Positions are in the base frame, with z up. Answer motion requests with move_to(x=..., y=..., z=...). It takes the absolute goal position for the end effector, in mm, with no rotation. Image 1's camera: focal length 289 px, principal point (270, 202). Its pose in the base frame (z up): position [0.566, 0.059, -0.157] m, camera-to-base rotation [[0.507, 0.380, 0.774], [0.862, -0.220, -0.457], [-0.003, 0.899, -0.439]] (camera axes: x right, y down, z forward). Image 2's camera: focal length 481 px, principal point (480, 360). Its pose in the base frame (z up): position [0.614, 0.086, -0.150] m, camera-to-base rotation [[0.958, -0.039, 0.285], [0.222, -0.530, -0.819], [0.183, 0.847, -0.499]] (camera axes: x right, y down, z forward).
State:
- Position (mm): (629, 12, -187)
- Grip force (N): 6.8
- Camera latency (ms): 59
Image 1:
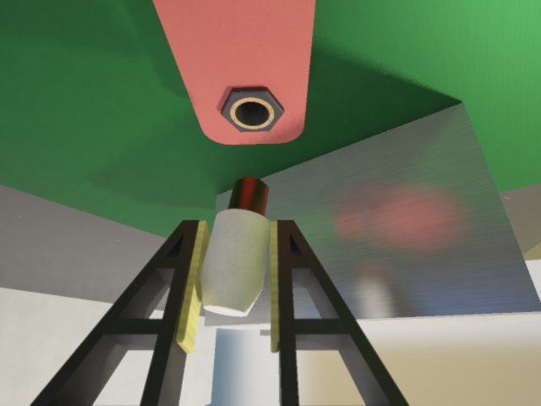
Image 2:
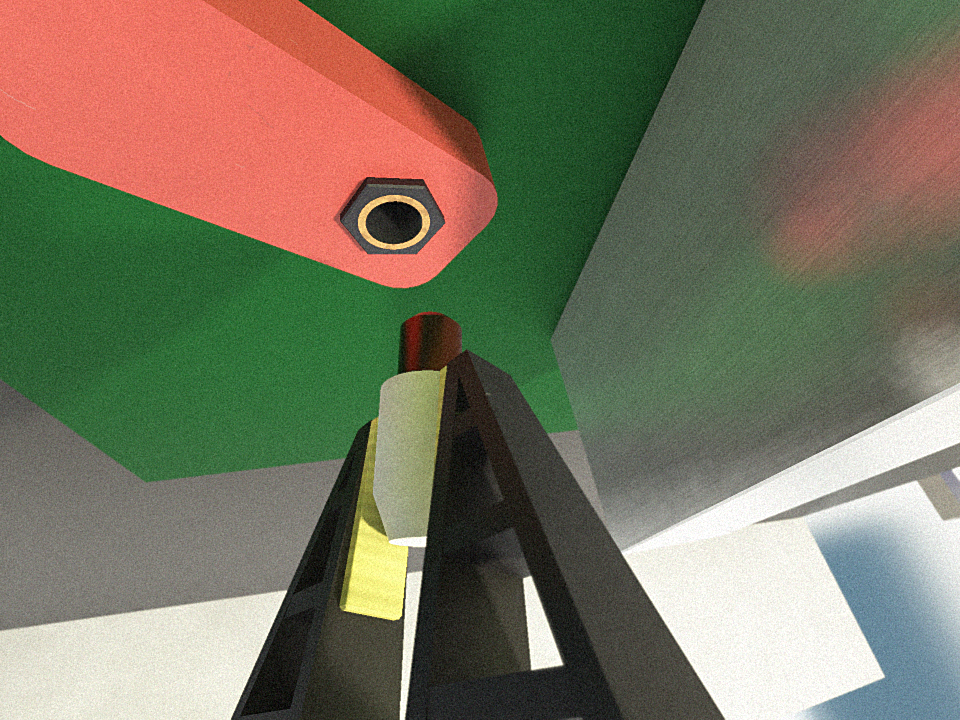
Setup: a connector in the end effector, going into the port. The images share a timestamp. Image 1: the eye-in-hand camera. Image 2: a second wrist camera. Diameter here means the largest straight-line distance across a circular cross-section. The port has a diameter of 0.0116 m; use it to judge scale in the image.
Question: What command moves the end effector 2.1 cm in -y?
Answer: move_to(x=629, y=-9, z=-187)

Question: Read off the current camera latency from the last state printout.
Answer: 59 ms

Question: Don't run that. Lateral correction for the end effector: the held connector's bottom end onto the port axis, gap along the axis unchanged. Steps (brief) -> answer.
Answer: Now at (629, 12, -187)
Move by (-5, 2, 0)
x: 629 - 5 = 624
y: 12 + 2 = 14
z: -187 + 0 = -187
Answer: move_to(x=624, y=14, z=-187)
